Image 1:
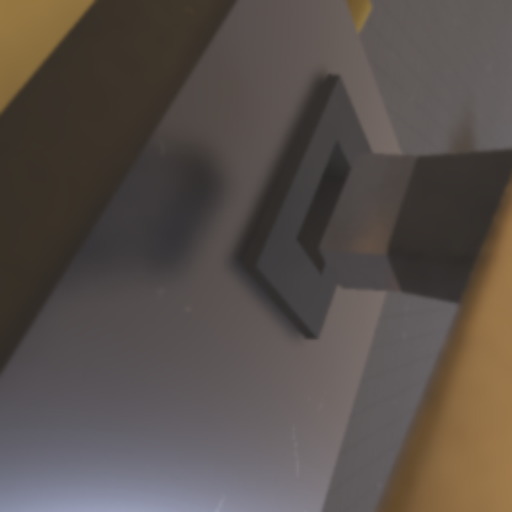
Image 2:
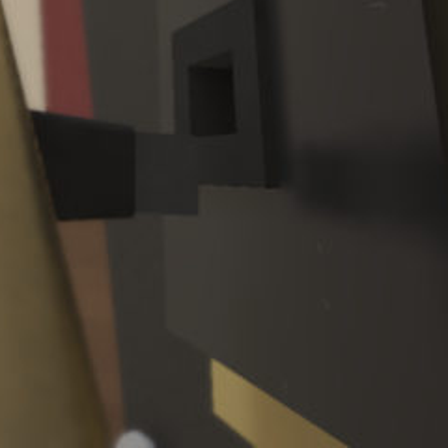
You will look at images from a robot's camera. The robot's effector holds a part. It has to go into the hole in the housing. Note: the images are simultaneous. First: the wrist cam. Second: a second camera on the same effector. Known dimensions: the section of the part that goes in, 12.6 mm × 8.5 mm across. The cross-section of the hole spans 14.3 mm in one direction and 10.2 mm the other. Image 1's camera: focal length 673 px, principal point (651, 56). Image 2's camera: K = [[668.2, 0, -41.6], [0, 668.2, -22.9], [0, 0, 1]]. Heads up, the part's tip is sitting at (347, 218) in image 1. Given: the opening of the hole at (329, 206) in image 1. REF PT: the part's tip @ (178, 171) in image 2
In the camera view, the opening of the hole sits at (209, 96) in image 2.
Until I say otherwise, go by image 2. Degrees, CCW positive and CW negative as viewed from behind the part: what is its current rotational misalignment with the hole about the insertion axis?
-3°

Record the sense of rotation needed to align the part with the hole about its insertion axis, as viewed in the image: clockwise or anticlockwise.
anticlockwise

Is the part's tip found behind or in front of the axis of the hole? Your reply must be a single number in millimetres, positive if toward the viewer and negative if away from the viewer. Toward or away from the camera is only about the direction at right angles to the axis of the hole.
7.4

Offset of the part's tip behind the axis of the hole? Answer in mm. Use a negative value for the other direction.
-7.4

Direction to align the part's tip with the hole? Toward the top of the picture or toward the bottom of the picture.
Up

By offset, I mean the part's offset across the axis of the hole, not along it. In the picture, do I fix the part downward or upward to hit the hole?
Fix it upward in the picture.

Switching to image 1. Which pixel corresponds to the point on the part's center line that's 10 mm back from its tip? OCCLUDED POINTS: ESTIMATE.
(436, 224)

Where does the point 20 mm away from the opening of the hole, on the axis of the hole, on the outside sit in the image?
(482, 215)

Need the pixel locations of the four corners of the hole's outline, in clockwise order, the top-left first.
(337, 139), (356, 179), (321, 275), (296, 239)

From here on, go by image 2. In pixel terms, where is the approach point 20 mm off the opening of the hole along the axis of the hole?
(60, 86)

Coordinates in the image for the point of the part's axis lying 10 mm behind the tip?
(94, 166)

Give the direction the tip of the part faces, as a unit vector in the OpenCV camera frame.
[1.00, 0.07, 0.04]

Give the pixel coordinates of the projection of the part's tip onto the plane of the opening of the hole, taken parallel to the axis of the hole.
(237, 175)

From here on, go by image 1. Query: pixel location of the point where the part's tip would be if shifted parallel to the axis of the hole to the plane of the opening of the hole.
(284, 215)

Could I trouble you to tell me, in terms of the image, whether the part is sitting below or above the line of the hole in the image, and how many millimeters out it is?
Below, 1.3 mm

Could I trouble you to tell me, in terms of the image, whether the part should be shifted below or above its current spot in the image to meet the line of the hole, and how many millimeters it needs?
Above, 1.3 mm

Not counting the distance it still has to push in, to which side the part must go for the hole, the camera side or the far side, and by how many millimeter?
To the far side, 11.9 mm.
